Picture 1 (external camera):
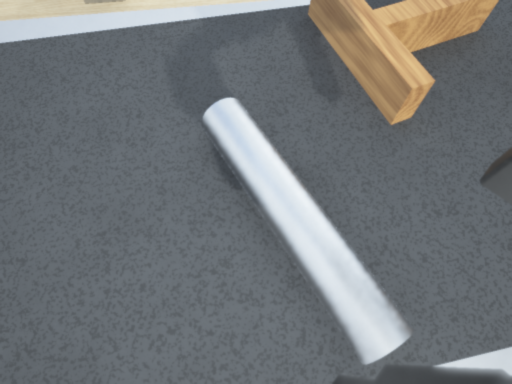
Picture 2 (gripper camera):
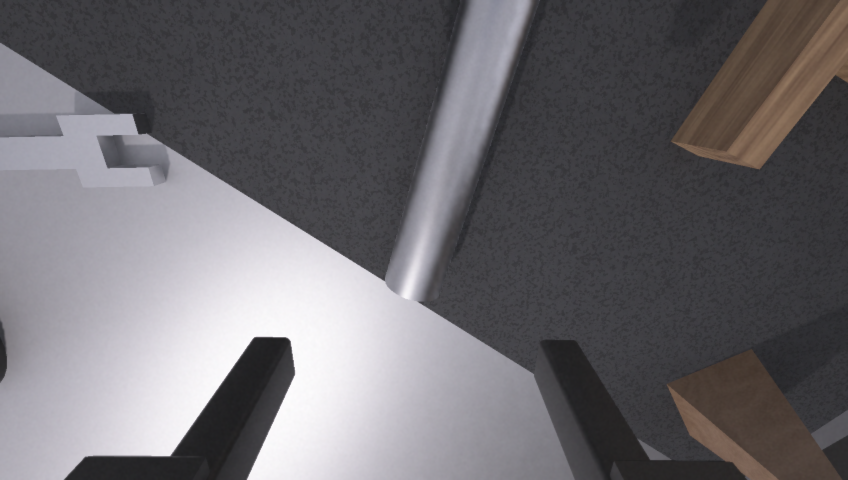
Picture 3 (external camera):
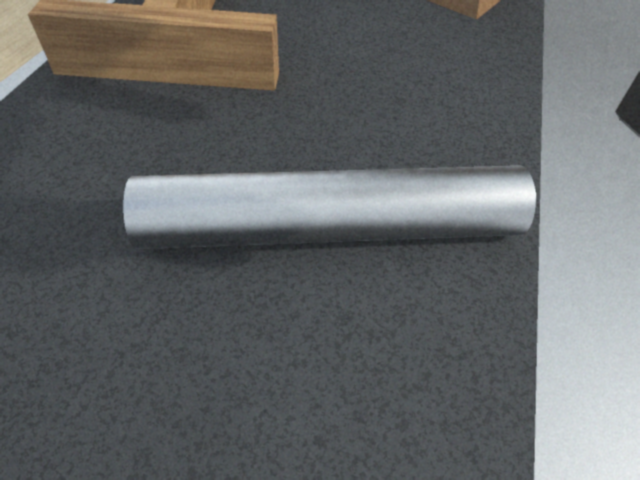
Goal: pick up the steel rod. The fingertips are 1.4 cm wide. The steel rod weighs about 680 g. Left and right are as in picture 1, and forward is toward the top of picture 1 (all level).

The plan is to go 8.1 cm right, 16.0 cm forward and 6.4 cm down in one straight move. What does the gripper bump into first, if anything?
The T-shaped part
